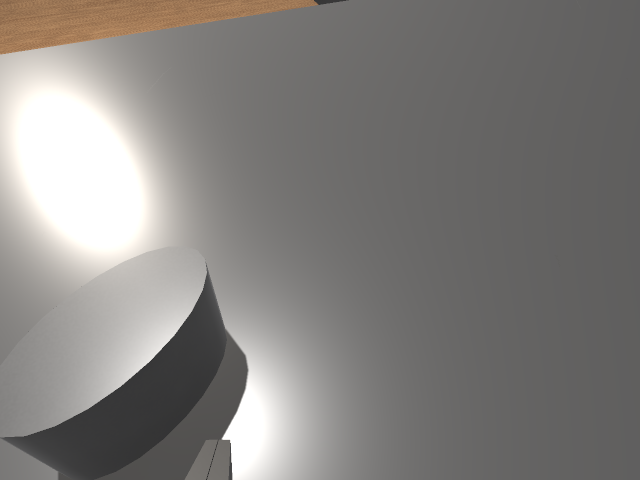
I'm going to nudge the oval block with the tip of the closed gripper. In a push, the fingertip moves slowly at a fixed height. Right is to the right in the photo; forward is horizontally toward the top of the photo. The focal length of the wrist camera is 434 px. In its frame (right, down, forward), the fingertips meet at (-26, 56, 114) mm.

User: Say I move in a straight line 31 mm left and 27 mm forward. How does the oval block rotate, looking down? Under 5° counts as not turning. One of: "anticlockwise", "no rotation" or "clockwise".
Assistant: no rotation

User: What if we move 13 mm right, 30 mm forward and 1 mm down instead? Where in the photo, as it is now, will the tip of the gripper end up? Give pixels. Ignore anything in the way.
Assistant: (278, 350)

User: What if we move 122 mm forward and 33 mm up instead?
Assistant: (254, 90)

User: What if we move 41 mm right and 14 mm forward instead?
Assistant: (371, 401)
